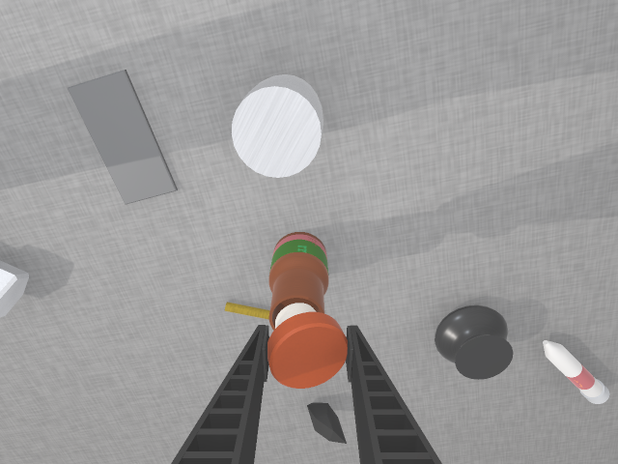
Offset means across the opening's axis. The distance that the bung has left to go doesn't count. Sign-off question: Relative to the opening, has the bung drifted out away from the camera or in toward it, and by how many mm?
In toward the camera, 6.3 mm
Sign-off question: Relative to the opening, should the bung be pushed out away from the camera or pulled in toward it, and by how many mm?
Out away from the camera, 6.3 mm
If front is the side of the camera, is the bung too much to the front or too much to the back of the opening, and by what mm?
Too much to the front, 6.3 mm.
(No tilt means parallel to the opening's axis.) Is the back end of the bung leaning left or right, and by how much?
Right, 15°
